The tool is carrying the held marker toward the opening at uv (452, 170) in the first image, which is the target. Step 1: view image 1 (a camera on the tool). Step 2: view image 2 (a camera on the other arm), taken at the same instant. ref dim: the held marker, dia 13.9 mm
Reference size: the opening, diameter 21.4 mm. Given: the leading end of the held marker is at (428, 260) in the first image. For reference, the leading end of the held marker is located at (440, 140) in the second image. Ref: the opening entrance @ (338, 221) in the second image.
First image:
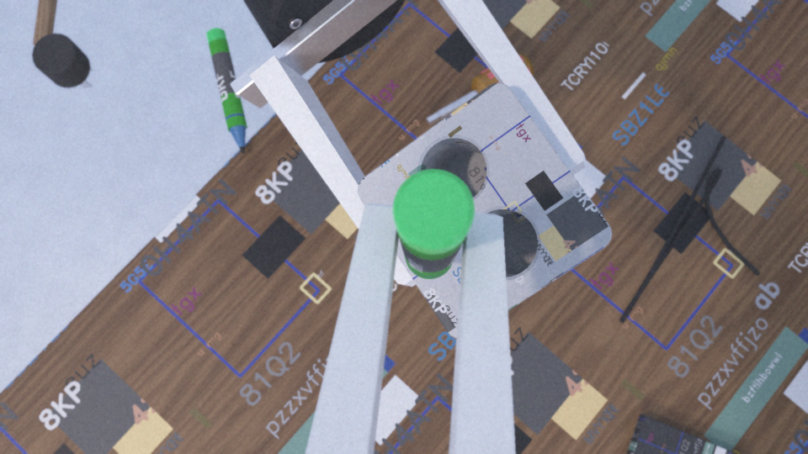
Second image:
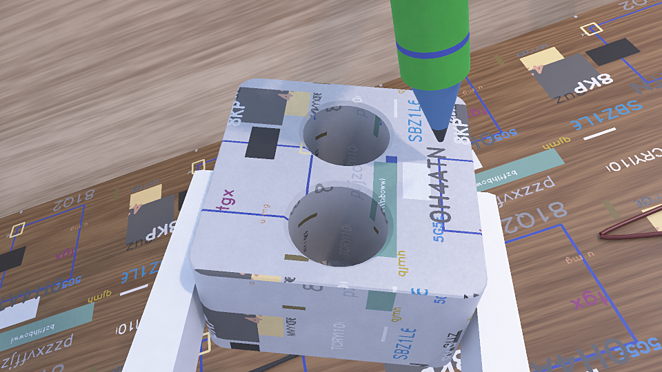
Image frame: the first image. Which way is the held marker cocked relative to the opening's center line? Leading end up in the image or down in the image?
down
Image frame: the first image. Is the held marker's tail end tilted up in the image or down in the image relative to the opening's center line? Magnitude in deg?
6 degrees up
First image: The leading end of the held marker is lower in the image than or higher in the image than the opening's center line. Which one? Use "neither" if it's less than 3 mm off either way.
lower
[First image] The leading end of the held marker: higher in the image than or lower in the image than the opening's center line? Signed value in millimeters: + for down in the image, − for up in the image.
+28.5
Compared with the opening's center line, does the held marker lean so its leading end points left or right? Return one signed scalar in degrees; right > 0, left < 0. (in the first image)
-12
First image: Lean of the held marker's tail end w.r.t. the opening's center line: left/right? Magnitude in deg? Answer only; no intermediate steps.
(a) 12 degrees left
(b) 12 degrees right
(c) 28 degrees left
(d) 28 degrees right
b
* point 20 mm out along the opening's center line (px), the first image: (440, 163)
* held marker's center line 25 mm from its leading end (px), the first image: (429, 252)
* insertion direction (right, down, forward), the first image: [0.25, 0.03, 0.97]
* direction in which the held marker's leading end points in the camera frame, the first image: [0.03, 0.14, 0.99]
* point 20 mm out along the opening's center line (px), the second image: (343, 155)
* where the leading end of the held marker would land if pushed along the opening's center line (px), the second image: (435, 161)
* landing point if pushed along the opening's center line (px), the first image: (433, 260)
